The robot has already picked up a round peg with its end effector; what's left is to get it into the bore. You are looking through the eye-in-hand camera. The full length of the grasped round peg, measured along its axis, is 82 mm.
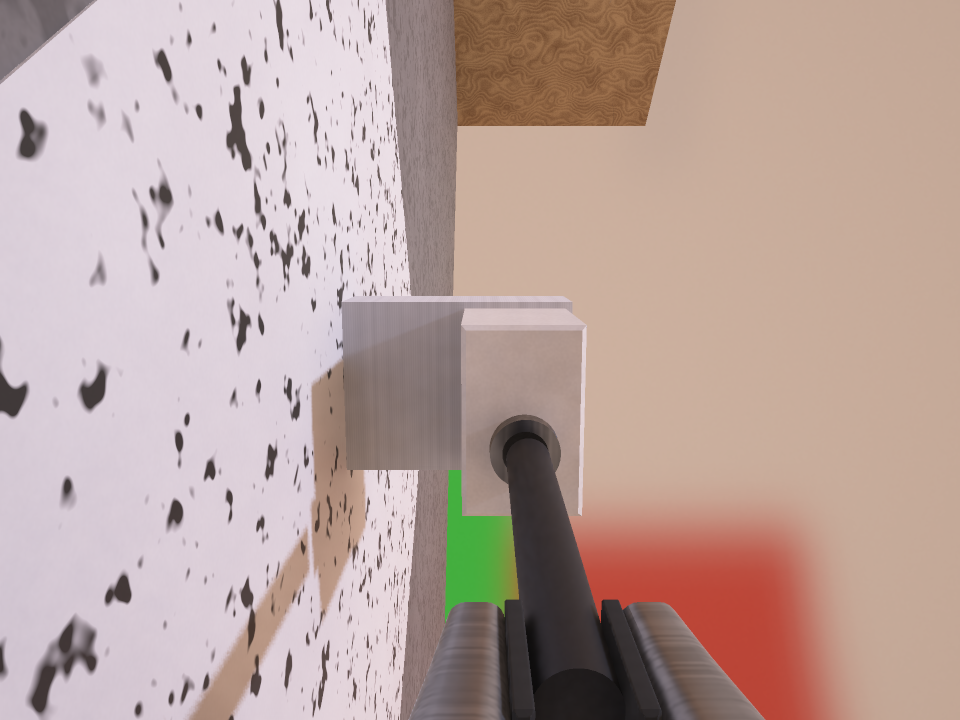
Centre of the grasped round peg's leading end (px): (528, 459)
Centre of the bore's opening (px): (525, 454)
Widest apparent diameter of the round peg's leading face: 44 px
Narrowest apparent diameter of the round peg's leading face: 42 px
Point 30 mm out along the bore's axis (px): (536, 504)
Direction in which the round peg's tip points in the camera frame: [0.01, -0.16, 0.99]
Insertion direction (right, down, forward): [0.00, -0.16, 0.99]
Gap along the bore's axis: 4 mm
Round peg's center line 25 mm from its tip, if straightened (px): (537, 502)
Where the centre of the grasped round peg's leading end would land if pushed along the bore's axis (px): (527, 454)
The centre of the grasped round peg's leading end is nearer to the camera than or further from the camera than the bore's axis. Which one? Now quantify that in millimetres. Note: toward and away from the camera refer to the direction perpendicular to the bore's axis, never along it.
0 mm
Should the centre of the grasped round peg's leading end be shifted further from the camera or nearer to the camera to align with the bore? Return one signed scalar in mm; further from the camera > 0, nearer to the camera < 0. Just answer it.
0
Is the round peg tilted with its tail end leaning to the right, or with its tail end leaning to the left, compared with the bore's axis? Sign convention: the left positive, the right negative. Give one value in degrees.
0
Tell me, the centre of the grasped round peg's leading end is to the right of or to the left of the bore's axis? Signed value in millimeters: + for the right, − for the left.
0
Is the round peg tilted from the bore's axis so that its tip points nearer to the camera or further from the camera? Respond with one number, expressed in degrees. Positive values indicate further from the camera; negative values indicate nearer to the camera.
0
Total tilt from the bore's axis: 0 degrees
